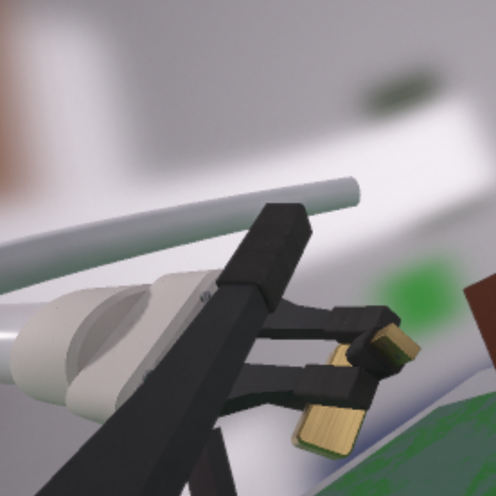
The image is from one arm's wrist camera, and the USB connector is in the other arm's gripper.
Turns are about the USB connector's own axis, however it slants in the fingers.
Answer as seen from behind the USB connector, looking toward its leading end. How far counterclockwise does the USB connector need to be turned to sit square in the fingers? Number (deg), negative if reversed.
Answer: -16

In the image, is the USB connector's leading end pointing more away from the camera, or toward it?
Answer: Toward
